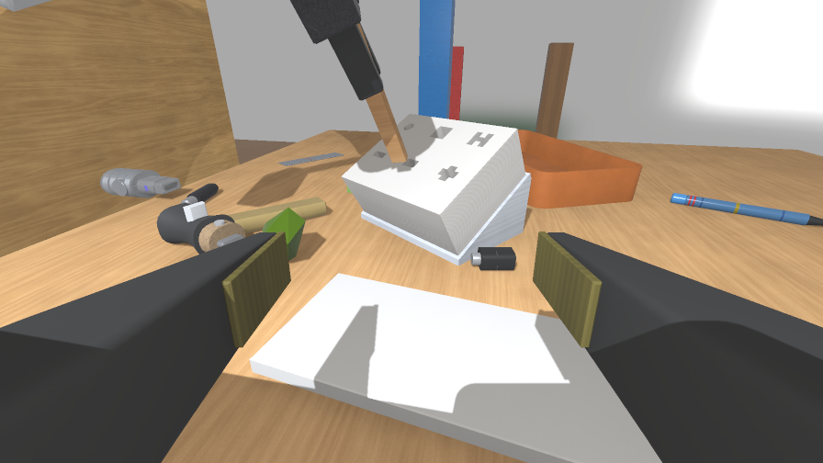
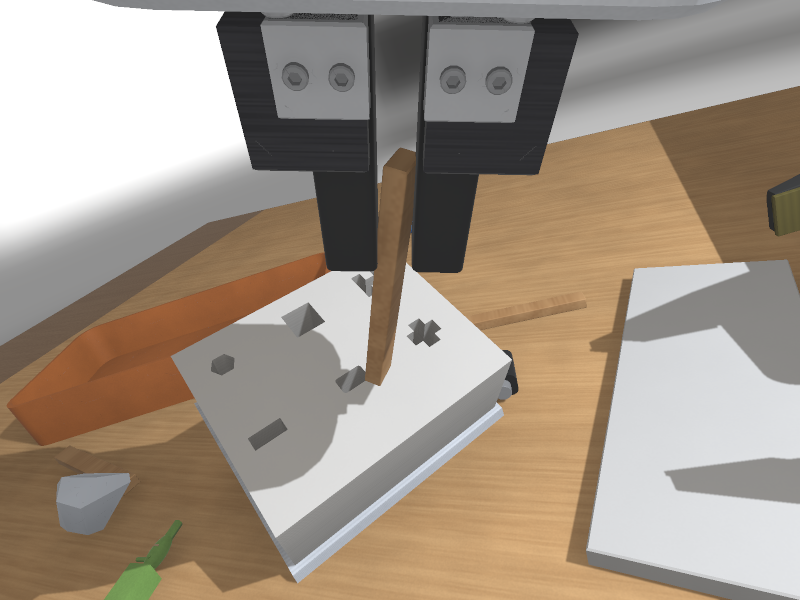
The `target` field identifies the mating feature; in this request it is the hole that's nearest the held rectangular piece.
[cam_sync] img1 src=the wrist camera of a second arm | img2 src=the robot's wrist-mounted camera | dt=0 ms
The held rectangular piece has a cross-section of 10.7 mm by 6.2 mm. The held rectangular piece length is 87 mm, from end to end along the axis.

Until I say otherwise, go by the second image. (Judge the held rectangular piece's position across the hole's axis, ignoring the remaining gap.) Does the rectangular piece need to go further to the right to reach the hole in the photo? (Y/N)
N
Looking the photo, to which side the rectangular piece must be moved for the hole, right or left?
Left
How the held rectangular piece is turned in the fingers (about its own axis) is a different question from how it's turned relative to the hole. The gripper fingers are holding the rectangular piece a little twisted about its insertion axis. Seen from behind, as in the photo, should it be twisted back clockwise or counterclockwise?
Counterclockwise
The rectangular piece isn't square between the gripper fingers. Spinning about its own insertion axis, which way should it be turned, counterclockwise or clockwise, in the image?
counterclockwise
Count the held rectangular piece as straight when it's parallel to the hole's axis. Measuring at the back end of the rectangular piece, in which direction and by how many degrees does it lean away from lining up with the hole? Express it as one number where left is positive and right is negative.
-5°
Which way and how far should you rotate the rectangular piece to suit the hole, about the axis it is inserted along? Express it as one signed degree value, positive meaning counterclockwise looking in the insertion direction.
-30°
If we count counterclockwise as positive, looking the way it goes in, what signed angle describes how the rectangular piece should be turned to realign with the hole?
-30°
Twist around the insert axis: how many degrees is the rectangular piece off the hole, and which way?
30°, counterclockwise
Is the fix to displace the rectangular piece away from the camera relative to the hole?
Yes
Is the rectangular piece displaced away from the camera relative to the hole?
No
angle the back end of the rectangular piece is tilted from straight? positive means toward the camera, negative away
-4°
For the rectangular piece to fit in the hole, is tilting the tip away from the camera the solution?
Yes
